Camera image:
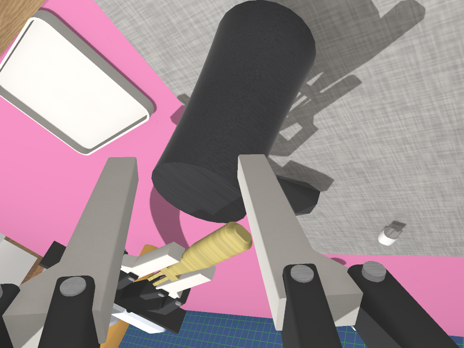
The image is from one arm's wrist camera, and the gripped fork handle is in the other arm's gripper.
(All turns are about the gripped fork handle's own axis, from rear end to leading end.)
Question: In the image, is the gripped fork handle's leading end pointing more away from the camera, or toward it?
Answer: toward
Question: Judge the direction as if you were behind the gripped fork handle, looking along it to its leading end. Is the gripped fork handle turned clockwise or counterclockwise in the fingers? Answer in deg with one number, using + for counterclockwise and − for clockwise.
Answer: 15.8
